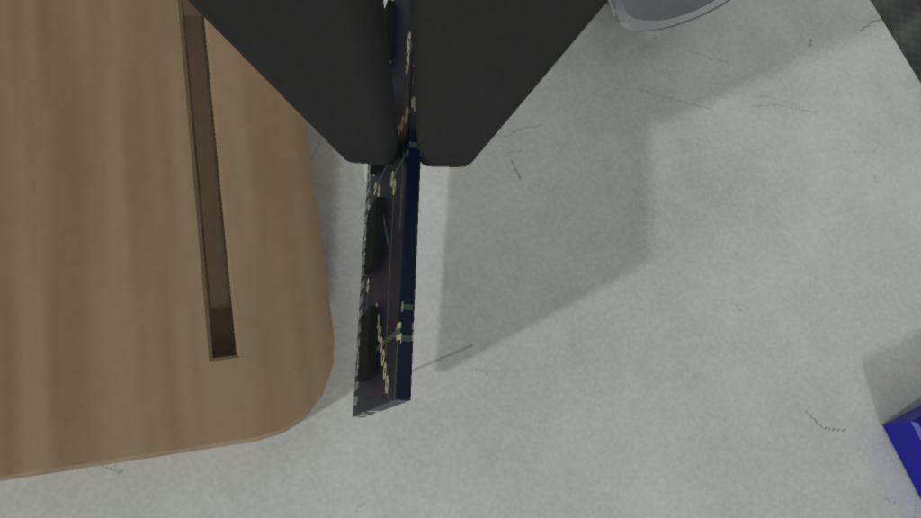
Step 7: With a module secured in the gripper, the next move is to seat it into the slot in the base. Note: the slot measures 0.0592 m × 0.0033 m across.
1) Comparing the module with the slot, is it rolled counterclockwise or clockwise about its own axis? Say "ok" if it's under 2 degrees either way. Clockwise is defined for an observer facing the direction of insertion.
clockwise
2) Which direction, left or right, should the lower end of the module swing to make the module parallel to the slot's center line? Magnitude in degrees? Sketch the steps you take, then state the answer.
Lower end at (369, 218)
30 mm back along its center line: (412, 140)
If it were straight, that would be at (397, 128)
The difference has a component of 15.1 px right
At about 8.86 px/mm, that's 15.1 / 8.86 = 1.7 mm
Its upper end leans asin(1.7 / 30) = 3° that way, so its lower end points left
Answer: right, 3 degrees
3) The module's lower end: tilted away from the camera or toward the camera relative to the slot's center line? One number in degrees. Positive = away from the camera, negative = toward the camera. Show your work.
Lower end at (369, 218)
30 mm back along its center line: (412, 140)
If it were straight, that would be at (397, 128)
The difference has a component of 10.8 px toward the camera
At about 8.16 px/mm, that's 10.8 / 8.16 = 1.3 mm
Its upper end leans asin(1.3 / 30) = 2° that way, so its lower end points away from the camera
Answer: 2
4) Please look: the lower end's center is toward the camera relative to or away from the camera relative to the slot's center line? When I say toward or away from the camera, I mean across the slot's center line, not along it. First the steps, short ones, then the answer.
Lower end at (369, 218), slot at (206, 163)
Gap along the axis ≈ 6.0 mm
Pushed straight in, it lands at (365, 231)
Its miss has a component of 62.1 px toward the camera
Scale that way ≈ 6.12 px/mm
Offset = 62.1 / 6.12 = 10.1 mm
Answer: toward
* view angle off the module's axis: 19 degrees
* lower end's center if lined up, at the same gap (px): (203, 147)
